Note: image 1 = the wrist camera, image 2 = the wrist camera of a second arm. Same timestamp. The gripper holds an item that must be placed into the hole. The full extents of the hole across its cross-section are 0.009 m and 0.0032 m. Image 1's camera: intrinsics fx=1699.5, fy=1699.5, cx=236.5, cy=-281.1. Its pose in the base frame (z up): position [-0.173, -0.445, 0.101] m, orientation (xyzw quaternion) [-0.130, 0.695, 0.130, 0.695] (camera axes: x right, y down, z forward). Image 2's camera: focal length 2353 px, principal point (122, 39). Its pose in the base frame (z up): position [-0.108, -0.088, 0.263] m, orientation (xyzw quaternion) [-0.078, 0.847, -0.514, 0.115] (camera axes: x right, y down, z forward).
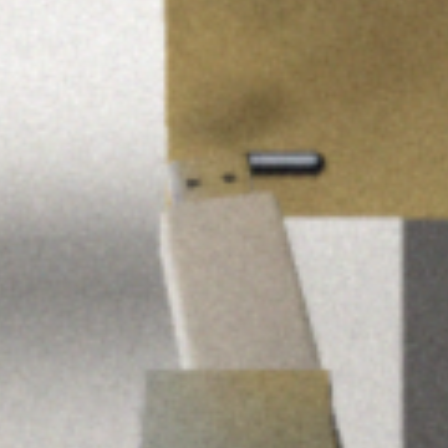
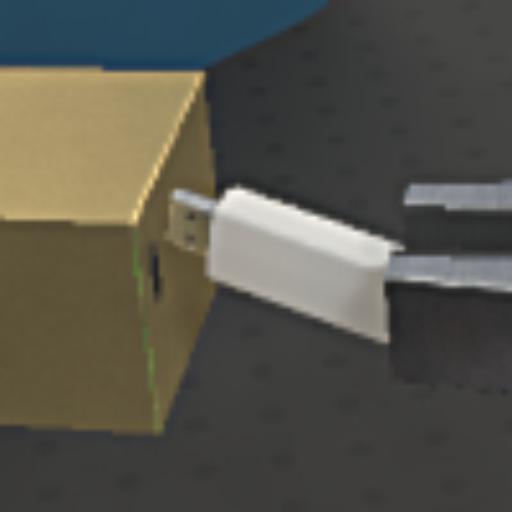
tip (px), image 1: (205, 162)
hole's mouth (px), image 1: (282, 164)
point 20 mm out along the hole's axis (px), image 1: (288, 296)
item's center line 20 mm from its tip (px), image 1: (243, 334)
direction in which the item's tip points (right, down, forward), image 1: [-0.19, -0.57, 0.80]
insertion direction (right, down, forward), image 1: [0.00, -0.36, 0.93]
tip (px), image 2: (172, 214)
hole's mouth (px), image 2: (155, 272)
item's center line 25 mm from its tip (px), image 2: (345, 277)
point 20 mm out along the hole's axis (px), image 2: (303, 278)
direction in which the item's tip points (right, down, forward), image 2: [-0.88, -0.29, 0.38]
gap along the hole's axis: 3 mm
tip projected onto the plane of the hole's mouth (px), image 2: (152, 214)
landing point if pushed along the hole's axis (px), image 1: (205, 147)

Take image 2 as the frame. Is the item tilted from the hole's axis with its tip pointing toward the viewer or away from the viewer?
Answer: away

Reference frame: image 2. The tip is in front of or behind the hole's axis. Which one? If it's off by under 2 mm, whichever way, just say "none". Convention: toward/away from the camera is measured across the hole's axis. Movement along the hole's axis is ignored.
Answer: in front

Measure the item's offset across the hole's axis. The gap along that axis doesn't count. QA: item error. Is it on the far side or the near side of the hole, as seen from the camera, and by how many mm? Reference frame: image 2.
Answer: Near side, 2 mm

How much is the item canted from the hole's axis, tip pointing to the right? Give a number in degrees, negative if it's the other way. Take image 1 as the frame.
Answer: -10.8

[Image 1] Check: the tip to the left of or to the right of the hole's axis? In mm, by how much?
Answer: left, 8 mm

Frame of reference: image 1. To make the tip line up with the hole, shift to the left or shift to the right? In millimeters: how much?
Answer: right, 8 mm
